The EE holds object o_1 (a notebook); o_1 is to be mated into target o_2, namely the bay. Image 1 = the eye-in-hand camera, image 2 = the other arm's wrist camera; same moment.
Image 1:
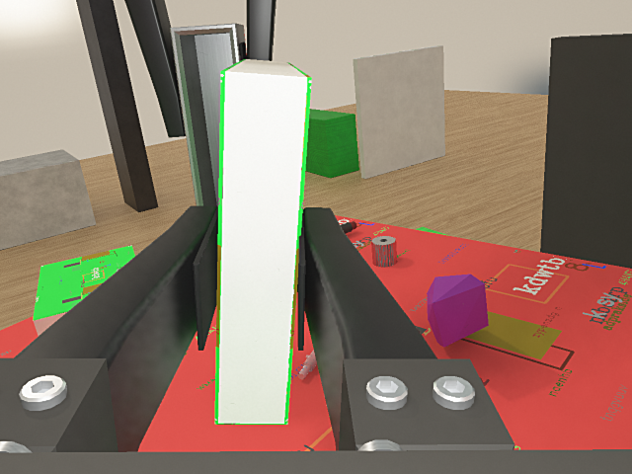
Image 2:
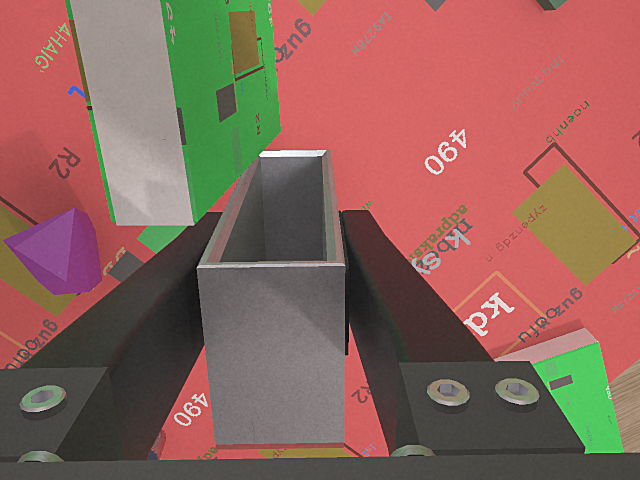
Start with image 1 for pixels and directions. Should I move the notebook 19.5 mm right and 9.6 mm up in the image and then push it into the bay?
Not yet. That move goes the wrong way. Swing the notebook's back end 2° left, pivoting on its leading end. Roll it 8° counterclockwise, as seen from its back end. Shift the notebook 19.5 mm left and 9.6 mm up in the image. Then guide it straight in.

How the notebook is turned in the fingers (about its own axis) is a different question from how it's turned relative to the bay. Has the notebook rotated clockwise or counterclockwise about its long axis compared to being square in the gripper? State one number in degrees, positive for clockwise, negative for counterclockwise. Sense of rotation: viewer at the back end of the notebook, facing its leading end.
3
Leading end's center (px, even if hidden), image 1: (262, 163)
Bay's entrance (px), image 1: (217, 141)
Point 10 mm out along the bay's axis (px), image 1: (214, 145)
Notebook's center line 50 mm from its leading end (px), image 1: (261, 191)
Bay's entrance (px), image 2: (284, 189)
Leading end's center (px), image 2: (217, 168)
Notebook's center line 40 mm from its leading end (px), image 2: (198, 12)
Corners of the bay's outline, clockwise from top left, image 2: (260, 152), (321, 151), (327, 257), (216, 258)
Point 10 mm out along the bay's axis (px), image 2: (282, 151)
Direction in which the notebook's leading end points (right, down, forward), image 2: [0.05, 0.92, 0.39]
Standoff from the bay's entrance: 3.2 mm
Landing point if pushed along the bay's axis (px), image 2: (218, 179)
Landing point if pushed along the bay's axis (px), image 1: (262, 162)
